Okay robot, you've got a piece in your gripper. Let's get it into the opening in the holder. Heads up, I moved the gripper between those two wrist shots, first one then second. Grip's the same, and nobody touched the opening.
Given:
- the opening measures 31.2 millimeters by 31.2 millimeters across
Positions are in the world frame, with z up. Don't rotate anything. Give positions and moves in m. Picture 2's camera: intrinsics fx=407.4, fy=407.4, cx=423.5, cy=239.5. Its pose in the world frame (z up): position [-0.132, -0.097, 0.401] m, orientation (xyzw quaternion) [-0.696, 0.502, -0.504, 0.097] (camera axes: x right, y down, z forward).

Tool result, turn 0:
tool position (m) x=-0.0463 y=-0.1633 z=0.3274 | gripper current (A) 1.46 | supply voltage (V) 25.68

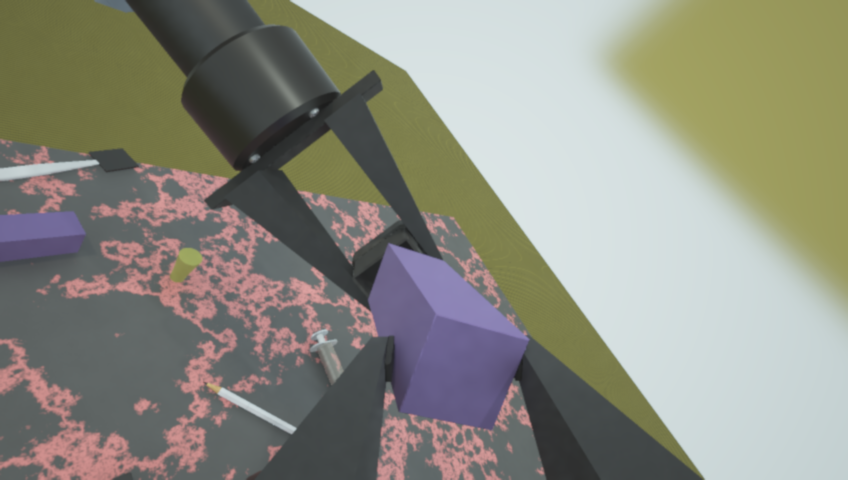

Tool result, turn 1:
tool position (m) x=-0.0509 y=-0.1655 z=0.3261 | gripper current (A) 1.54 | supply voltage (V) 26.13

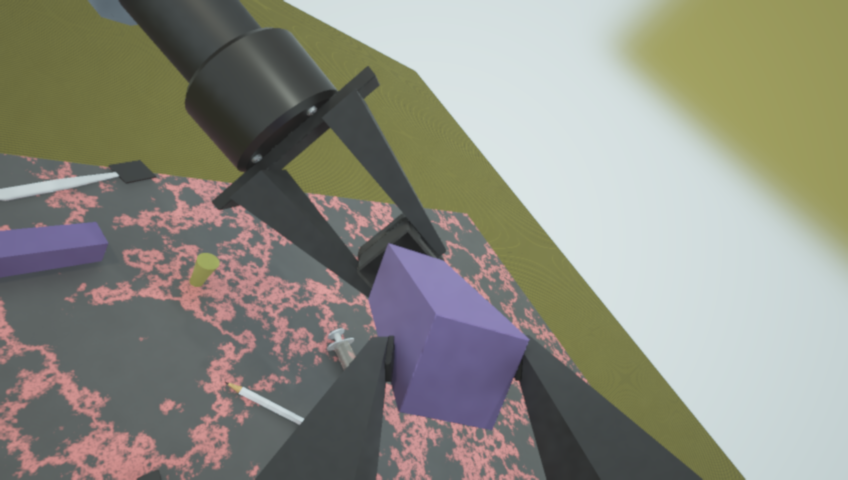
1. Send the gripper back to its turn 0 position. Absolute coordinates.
x=-0.0463 y=-0.1633 z=0.3274

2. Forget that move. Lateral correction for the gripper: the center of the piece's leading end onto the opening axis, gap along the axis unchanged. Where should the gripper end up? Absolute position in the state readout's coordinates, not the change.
x=-0.0519 y=-0.1661 z=0.3238
